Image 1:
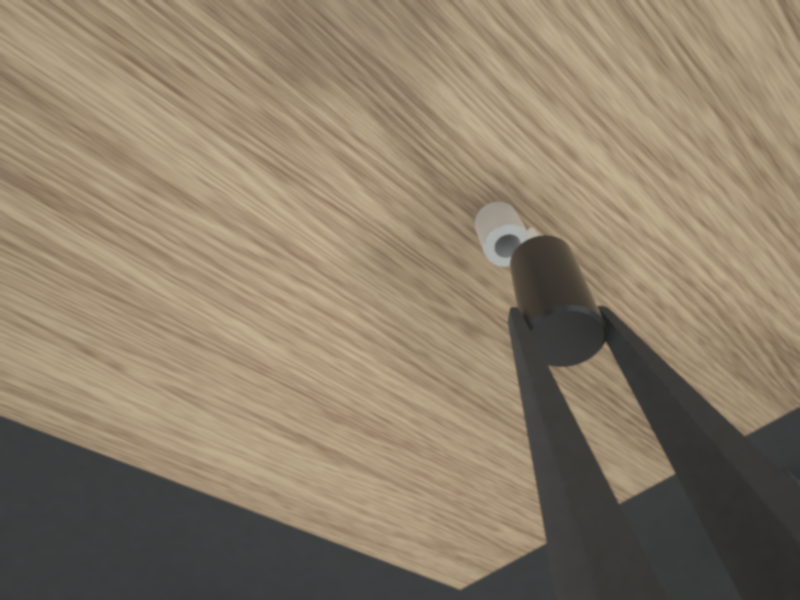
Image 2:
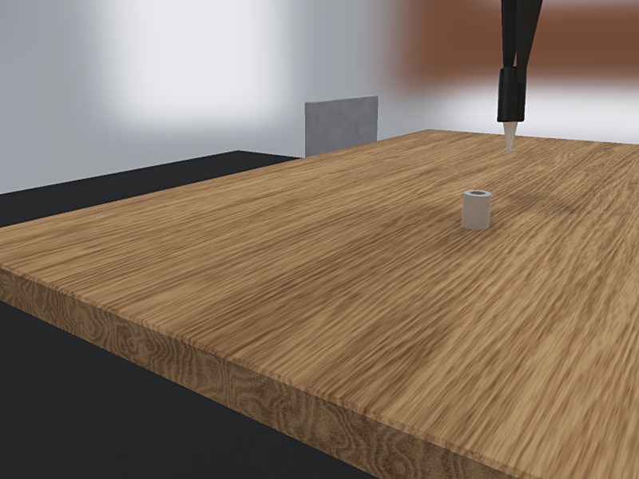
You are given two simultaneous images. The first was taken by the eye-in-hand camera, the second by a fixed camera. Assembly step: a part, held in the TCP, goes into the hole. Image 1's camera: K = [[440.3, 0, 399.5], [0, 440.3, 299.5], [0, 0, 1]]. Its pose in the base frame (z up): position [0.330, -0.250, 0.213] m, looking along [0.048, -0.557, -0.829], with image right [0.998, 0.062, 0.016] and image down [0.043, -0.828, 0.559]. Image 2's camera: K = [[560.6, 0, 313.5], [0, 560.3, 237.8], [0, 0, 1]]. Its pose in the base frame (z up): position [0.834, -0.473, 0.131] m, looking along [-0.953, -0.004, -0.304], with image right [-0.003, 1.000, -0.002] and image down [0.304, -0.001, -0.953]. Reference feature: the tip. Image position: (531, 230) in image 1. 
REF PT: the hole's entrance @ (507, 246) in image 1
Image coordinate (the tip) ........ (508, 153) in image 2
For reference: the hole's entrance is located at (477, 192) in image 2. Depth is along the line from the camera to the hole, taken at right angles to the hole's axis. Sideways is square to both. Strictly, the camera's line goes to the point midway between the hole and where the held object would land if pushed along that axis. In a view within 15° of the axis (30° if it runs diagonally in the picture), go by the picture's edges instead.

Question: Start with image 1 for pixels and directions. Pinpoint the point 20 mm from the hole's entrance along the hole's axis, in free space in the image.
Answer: (517, 267)
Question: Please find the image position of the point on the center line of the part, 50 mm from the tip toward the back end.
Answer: (554, 304)
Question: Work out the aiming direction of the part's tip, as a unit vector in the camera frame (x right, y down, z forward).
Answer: [0.11, -0.56, 0.82]
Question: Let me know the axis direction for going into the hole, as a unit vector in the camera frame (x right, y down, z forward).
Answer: [-0.02, -0.56, 0.83]
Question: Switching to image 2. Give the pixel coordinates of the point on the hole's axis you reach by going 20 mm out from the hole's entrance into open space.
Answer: (479, 168)
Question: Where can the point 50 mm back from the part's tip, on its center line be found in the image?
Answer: (512, 88)
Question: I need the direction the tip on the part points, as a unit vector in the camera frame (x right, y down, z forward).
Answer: [0.01, 0.98, 0.18]
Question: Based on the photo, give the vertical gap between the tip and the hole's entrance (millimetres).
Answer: 31.6 mm
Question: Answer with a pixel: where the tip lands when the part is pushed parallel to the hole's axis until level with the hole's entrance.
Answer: (504, 192)
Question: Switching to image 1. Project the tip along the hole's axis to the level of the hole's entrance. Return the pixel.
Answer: (512, 199)
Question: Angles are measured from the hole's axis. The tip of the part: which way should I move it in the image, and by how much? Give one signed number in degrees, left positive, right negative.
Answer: 6.2°
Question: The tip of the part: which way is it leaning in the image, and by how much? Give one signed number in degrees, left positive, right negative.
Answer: -6.2°
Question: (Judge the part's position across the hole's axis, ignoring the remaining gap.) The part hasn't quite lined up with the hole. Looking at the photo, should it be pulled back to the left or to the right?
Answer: It should be pulled back to the left.
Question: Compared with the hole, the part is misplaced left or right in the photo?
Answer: Right
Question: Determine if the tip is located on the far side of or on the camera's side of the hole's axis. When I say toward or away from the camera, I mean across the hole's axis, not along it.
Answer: Camera's side
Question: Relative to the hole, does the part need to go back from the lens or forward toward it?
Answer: Back from the lens, 19.8 mm.
